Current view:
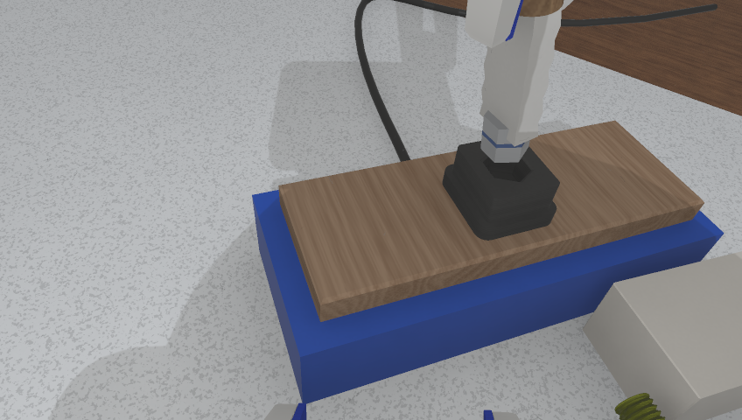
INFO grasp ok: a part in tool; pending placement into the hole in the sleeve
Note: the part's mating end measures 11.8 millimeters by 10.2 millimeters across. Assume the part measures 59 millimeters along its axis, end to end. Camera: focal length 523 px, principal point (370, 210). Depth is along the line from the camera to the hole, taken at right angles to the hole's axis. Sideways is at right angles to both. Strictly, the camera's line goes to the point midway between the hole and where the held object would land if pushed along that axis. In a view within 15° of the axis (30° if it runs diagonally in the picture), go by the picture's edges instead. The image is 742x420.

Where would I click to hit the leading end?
(504, 149)

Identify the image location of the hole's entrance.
(507, 164)

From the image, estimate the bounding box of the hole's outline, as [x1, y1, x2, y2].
[484, 149, 530, 180]

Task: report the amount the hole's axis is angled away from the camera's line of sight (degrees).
52°

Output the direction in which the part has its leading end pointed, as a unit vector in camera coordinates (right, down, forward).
[0.09, 0.65, 0.75]

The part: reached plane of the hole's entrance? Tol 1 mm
no

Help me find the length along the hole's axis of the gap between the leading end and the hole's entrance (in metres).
0.0082 m

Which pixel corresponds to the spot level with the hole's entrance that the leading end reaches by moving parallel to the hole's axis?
(496, 173)

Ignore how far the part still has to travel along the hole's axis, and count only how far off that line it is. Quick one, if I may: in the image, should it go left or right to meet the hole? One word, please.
right

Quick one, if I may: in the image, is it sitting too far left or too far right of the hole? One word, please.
left

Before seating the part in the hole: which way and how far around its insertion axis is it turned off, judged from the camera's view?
counterclockwise 6°

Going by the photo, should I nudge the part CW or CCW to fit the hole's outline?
Nudge it 6° CW.

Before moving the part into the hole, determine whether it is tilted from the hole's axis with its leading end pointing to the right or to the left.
right

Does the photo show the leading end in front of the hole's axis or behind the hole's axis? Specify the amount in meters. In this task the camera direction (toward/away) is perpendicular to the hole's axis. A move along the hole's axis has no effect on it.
in front, 0.0048 m

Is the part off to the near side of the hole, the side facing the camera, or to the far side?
near

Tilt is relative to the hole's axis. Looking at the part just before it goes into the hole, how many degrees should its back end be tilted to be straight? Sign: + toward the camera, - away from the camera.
-6°

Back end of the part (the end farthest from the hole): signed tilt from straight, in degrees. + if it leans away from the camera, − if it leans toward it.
-6°
